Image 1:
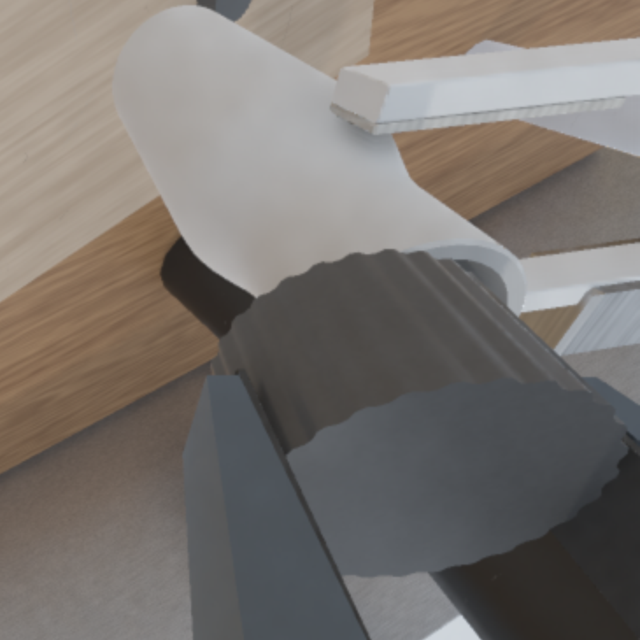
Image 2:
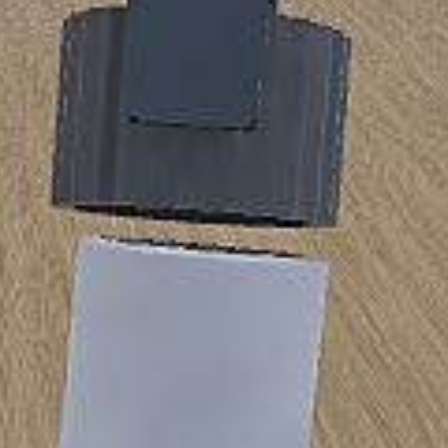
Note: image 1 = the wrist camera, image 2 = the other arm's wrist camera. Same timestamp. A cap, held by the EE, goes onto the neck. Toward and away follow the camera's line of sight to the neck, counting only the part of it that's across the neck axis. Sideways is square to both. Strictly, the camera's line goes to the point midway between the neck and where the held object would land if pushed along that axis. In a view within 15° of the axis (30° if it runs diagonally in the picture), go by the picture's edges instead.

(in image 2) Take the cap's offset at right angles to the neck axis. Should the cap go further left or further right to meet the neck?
right

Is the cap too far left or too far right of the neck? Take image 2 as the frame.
left

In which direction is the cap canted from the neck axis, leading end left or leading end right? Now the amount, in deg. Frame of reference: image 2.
1° right

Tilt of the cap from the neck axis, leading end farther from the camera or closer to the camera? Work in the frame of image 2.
Closer

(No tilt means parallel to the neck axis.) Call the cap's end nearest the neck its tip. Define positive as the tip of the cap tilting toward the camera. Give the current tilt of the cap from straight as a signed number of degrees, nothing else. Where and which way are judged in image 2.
4

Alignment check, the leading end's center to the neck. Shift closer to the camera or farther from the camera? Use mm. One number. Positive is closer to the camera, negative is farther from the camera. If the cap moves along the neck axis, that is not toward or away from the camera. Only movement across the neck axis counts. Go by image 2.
10

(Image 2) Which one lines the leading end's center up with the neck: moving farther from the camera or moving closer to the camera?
Closer
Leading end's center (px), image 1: x=341, y=360
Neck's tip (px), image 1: x=412, y=332
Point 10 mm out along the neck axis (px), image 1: x=462, y=387
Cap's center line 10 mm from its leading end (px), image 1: x=378, y=420
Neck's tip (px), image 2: x=203, y=247
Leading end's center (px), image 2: x=193, y=216
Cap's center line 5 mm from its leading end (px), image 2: x=196, y=171
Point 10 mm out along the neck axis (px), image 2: x=212, y=150
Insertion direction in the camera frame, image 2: [-0.09, 0.99, 0.12]
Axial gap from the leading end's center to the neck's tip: 3 mm
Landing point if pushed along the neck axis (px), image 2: x=190, y=243
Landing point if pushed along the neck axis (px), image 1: x=330, y=345

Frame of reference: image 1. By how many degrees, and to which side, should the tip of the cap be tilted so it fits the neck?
3° to the left

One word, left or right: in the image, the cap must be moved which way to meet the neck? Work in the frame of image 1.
right

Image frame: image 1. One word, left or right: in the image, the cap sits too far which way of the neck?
left
